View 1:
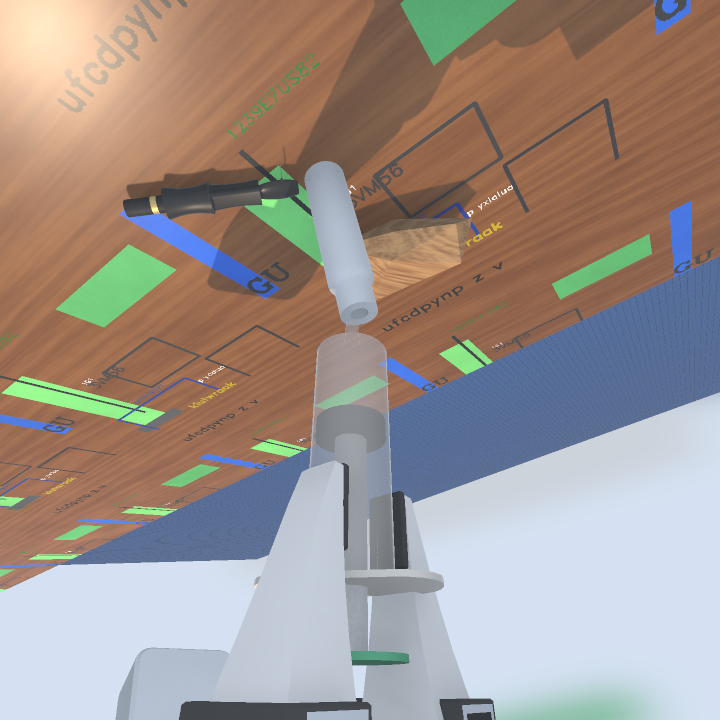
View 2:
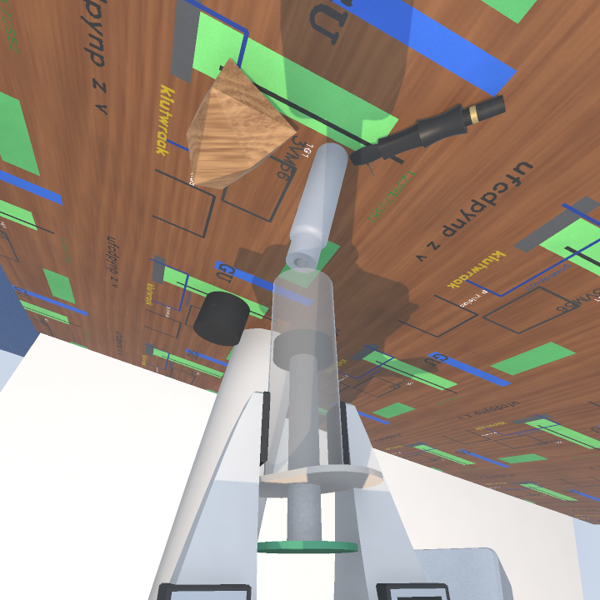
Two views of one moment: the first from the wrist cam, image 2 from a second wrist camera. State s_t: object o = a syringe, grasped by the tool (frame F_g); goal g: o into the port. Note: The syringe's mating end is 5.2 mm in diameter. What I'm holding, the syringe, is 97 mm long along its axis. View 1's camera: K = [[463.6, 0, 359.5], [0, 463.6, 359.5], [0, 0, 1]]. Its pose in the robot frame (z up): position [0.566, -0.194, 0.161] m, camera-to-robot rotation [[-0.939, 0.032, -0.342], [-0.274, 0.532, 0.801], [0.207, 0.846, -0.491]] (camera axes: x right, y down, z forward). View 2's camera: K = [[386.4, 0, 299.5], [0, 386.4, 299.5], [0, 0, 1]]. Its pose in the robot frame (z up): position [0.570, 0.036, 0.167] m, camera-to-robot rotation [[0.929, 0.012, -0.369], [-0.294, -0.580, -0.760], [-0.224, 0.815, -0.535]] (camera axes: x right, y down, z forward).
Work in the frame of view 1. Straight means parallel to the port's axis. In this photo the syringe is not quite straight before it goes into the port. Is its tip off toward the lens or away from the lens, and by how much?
Away from the lens, 7°
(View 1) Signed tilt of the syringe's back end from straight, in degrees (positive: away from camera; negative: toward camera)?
-7°
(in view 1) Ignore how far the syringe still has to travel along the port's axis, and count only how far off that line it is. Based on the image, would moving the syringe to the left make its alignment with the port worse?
Yes
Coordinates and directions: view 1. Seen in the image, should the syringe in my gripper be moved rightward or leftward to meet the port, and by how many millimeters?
Rightward, 3 mm
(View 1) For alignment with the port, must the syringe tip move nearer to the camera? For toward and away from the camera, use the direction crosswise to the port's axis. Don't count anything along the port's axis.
Yes
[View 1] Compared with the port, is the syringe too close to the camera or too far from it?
Too far
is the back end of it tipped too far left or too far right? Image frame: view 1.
left
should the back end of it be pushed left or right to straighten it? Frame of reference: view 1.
right
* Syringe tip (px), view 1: (352, 324)
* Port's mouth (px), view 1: (359, 313)
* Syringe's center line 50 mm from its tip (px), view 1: (350, 462)
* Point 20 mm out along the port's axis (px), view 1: (372, 363)
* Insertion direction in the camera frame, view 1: [-0.21, -0.85, 0.49]
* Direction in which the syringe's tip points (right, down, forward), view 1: [0.00, -0.81, 0.58]
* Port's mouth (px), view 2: (301, 263)
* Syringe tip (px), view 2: (302, 261)
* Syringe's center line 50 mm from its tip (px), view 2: (303, 378)
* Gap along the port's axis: 2 mm
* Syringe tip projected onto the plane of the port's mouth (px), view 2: (303, 257)
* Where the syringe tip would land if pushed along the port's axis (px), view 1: (350, 319)
